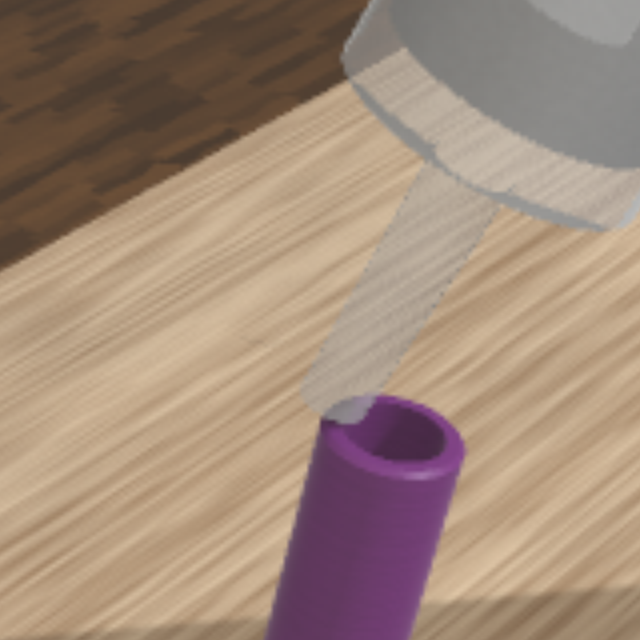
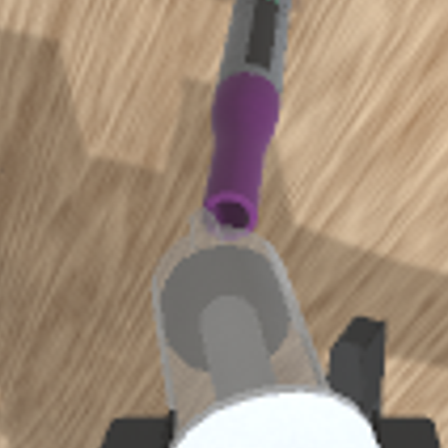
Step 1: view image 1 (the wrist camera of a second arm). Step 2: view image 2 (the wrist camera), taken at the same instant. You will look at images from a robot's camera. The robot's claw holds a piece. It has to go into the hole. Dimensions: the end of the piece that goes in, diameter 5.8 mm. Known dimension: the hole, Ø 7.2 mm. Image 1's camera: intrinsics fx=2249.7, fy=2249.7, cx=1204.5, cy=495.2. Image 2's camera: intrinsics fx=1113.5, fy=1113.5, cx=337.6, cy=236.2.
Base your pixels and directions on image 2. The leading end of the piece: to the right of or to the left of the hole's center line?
left

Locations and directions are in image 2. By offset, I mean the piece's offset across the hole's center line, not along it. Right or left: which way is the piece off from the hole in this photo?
It's off to the left.

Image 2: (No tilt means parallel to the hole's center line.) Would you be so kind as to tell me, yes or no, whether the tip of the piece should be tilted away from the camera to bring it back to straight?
No

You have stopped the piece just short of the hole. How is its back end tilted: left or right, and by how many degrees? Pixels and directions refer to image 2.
Right, 11°

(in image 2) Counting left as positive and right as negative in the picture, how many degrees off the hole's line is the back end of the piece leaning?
-11°
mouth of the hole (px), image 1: (395, 432)
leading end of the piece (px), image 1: (331, 402)
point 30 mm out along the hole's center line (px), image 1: (498, 63)
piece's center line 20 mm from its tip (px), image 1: (465, 179)
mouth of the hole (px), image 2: (228, 217)
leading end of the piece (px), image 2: (201, 219)
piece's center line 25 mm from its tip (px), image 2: (219, 289)
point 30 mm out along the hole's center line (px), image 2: (212, 320)
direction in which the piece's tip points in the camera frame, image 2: [-0.22, -0.45, 0.87]
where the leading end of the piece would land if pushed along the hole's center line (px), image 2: (202, 217)
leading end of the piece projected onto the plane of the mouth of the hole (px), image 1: (329, 410)
